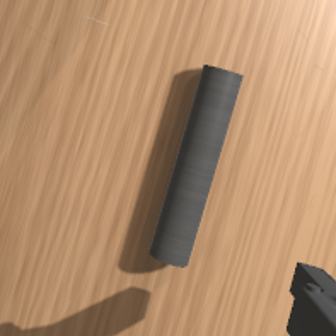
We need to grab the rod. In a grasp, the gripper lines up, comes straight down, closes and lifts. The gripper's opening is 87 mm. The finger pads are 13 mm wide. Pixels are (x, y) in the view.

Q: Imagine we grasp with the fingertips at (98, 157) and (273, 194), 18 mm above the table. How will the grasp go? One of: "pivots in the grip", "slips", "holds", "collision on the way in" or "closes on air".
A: slips
